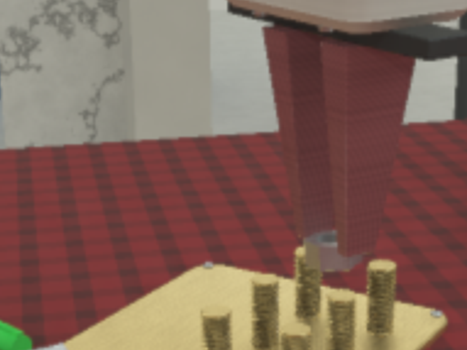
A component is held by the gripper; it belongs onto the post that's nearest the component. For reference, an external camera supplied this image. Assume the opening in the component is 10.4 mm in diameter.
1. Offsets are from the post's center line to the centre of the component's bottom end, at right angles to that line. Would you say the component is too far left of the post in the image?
Yes

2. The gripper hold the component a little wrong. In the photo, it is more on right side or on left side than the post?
Left side

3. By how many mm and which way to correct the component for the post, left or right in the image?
2.6 mm right
